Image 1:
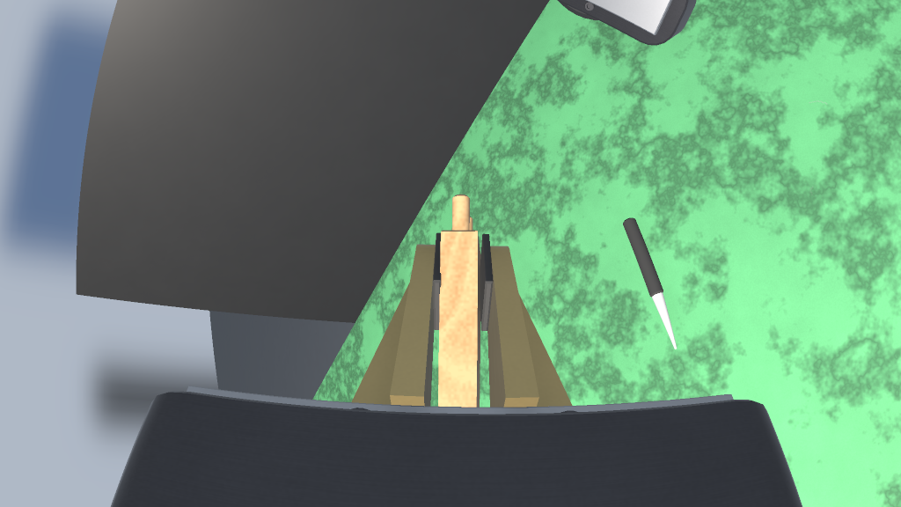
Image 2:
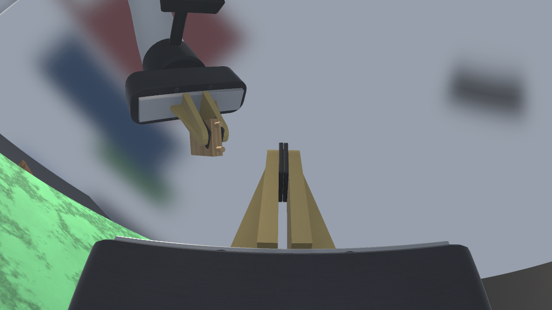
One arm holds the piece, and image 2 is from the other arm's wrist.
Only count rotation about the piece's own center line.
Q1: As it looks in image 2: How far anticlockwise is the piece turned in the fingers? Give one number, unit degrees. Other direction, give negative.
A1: -5
